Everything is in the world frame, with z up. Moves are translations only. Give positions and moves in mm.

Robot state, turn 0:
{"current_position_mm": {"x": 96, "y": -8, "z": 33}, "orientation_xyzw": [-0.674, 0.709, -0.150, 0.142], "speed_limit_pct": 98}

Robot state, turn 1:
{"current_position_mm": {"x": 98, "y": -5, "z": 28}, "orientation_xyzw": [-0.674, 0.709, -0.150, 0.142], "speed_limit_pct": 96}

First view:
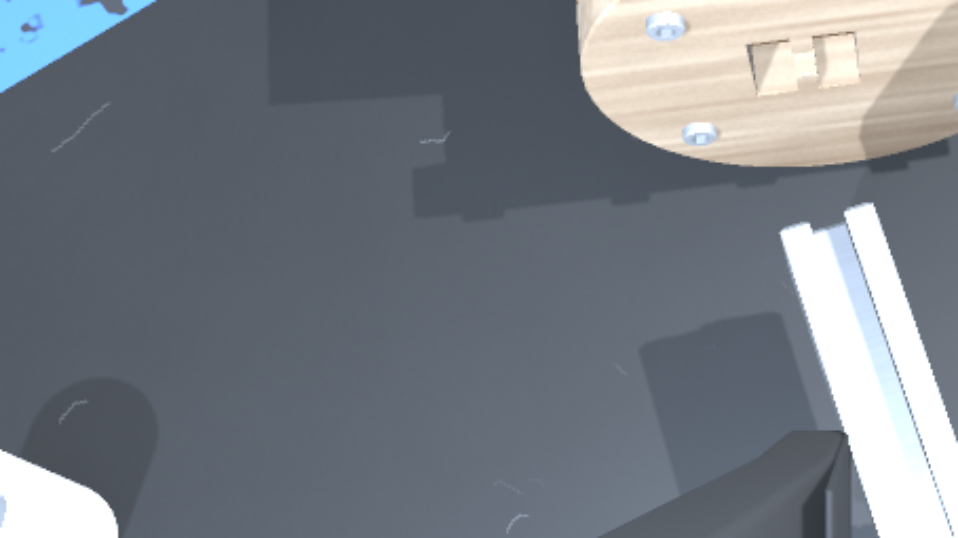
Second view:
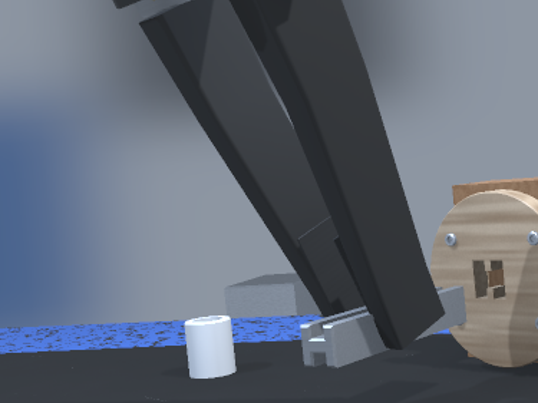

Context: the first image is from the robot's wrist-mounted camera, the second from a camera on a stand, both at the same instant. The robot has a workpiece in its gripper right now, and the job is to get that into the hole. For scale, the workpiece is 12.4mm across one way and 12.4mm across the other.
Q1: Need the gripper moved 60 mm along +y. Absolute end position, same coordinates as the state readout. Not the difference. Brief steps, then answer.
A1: Now at {"x": 98, "y": -5, "z": 28}
Move by {"x": 0, "y": 60, "z": 0}
x: 98 + 0 = 98
y: -5 + 60 = 55
z: 28 + 0 = 28
So: {"x": 98, "y": 55, "z": 28}
